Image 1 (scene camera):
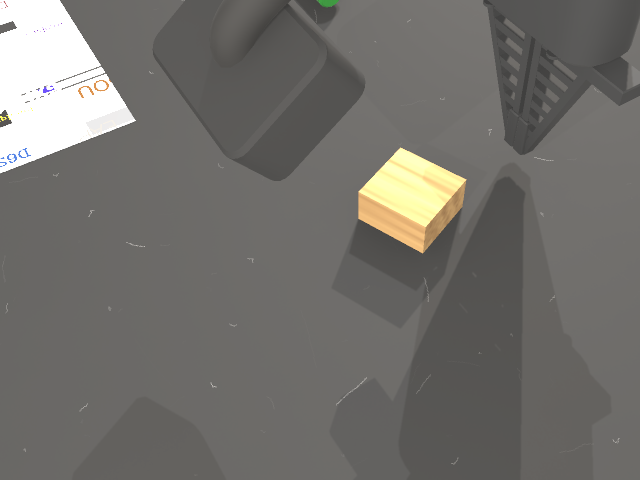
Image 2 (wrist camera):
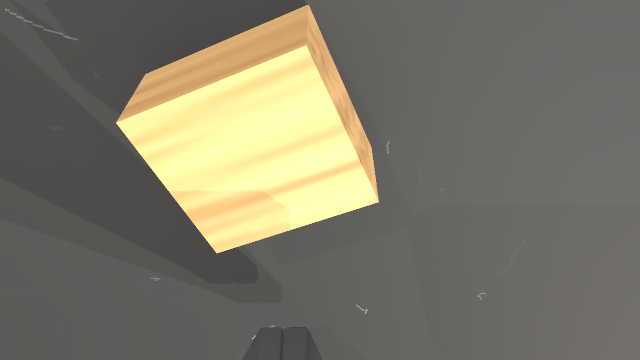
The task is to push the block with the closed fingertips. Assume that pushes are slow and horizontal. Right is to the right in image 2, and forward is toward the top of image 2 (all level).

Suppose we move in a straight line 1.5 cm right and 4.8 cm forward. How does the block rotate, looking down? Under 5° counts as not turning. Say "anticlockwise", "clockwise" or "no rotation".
anticlockwise

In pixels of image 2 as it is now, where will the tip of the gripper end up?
(360, 165)

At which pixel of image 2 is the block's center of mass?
(259, 136)

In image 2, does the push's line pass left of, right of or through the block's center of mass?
Right of it

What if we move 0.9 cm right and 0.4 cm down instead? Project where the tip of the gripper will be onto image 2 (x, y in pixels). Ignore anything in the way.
(322, 322)
